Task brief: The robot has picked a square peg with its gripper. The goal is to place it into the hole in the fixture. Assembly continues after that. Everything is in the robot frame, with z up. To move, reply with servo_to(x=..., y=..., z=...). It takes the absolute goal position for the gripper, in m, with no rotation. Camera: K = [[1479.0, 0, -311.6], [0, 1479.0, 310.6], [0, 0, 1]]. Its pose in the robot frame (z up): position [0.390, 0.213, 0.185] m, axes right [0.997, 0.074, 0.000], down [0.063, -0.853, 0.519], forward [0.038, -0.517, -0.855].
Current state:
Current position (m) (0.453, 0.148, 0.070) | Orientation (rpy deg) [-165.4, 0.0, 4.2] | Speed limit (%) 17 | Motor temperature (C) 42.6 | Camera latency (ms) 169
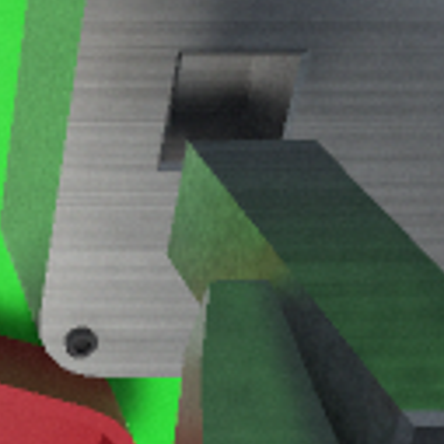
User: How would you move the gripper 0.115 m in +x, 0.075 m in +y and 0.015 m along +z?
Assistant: servo_to(x=0.568, y=0.223, z=0.085)

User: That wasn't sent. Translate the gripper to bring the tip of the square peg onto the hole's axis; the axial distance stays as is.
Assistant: servo_to(x=0.458, y=0.149, z=0.070)
